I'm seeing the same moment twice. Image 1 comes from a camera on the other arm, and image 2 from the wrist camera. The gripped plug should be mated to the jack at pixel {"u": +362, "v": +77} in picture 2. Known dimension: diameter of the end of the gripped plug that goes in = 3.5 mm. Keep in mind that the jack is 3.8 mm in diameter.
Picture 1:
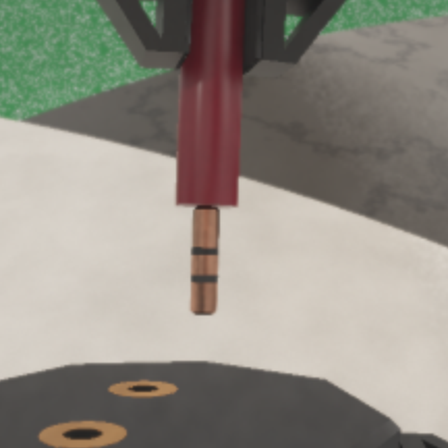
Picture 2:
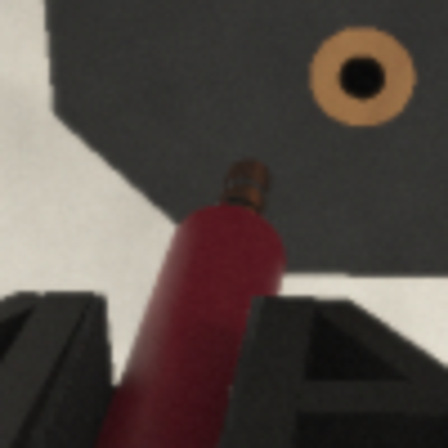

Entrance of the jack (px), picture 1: (143, 388)
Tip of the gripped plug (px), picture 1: (203, 314)
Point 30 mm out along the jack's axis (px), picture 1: (147, 138)
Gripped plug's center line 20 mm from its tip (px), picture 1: (208, 160)
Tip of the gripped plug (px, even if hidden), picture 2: (249, 177)
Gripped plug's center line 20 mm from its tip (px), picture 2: (215, 300)
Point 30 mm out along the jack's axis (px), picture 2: (344, 237)
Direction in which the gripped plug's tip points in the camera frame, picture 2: [0.06, -0.45, 0.89]
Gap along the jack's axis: 8.4 mm
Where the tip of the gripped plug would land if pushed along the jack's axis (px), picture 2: (260, 137)
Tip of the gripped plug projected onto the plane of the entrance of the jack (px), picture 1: (202, 378)
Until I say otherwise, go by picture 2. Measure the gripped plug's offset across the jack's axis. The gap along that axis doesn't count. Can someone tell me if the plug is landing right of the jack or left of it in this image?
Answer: It's landing left of it.
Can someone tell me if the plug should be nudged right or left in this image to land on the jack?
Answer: It should be nudged right.
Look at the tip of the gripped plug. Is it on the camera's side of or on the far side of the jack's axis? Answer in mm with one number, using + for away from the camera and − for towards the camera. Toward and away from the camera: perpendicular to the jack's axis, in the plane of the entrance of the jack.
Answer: +6.9
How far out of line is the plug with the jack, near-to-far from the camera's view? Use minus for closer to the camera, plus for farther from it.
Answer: +6.9 mm
